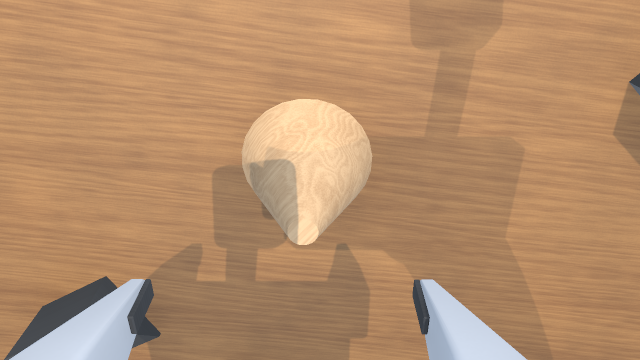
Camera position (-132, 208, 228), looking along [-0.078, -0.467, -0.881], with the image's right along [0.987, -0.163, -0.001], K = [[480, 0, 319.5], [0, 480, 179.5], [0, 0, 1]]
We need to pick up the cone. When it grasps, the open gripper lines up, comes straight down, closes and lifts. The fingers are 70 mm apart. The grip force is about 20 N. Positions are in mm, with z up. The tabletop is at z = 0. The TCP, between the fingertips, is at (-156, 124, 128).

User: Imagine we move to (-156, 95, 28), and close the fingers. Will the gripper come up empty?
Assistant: No

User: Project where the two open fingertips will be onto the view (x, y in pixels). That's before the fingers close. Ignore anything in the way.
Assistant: (235, 193) and (380, 194)
